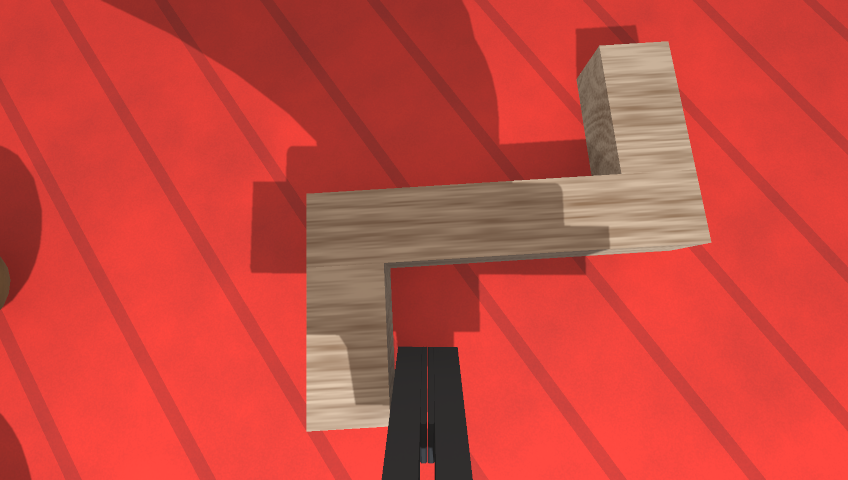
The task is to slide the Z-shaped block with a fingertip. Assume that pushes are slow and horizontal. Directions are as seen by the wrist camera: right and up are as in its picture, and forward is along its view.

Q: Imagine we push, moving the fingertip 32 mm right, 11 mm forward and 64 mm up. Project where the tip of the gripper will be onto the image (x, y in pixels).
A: (505, 199)

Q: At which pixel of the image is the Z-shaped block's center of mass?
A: (498, 223)

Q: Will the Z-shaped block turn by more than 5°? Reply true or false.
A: false
